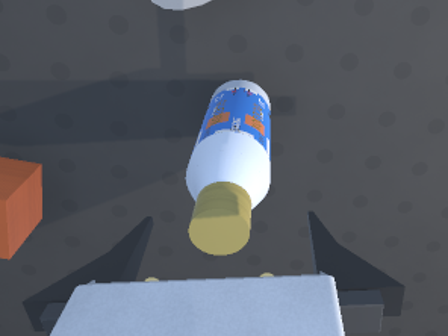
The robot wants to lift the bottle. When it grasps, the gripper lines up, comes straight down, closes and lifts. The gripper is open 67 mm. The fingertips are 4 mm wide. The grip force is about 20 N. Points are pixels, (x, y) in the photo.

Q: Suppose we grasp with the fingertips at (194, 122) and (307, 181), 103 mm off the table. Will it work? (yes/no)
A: no
